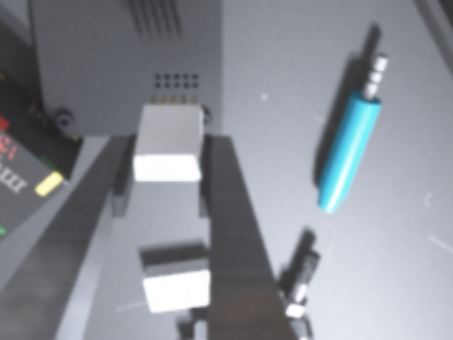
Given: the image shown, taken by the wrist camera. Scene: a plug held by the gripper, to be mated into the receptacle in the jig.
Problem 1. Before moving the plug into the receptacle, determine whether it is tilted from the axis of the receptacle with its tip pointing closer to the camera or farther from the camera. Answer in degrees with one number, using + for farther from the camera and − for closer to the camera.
0
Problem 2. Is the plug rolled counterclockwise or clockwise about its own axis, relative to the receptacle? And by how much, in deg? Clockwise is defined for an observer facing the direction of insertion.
0 deg
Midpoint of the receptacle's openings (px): [176, 81]
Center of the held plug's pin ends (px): [174, 100]
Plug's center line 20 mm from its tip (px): [170, 142]
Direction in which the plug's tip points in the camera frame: [-0.02, -0.38, 0.93]
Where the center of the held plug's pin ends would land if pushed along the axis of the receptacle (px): [176, 81]
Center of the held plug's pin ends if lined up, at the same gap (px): [174, 99]
